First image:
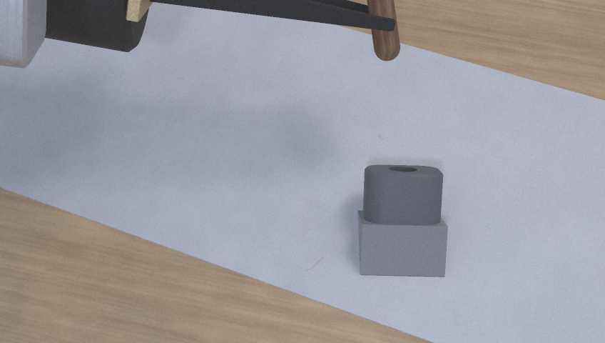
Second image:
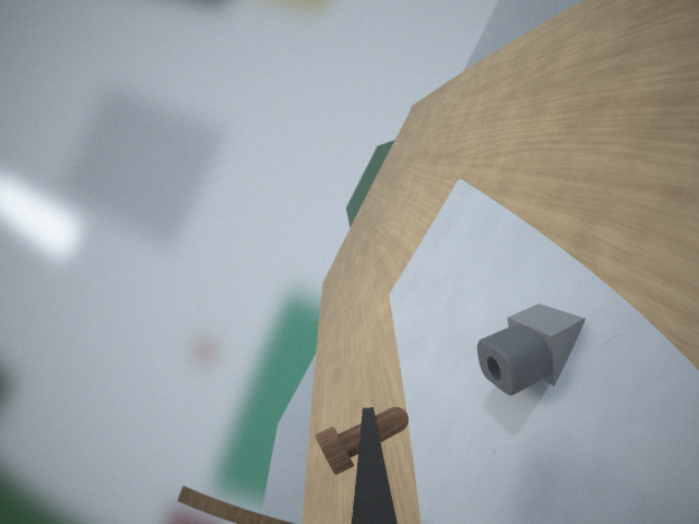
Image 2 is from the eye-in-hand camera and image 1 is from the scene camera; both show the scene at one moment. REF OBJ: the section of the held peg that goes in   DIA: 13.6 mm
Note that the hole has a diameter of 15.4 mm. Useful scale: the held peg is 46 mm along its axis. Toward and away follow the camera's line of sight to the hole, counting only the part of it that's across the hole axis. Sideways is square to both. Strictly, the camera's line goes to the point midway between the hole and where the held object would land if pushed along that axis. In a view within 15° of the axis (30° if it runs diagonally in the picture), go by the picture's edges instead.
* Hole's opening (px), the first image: (402, 169)
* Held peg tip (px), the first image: (388, 60)
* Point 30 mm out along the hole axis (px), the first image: (405, 112)
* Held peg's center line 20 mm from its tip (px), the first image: (383, 22)
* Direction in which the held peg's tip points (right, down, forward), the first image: [0.15, 0.98, 0.11]
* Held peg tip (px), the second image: (406, 413)
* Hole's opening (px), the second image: (493, 368)
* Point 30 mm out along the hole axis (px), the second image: (447, 388)
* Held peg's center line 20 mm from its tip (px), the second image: (371, 432)
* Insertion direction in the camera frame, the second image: [0.95, -0.28, 0.11]
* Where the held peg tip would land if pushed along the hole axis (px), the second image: (503, 373)
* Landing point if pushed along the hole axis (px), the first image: (383, 168)
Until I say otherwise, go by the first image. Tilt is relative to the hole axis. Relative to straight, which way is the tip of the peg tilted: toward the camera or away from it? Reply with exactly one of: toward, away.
toward
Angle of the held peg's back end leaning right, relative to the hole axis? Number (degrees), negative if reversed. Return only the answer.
-11
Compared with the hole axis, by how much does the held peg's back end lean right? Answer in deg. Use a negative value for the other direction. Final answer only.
-11
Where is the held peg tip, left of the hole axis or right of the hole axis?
Left
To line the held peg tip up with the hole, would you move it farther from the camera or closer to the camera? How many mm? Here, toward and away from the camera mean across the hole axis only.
2.3 mm farther
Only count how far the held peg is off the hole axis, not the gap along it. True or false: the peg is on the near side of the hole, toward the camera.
True
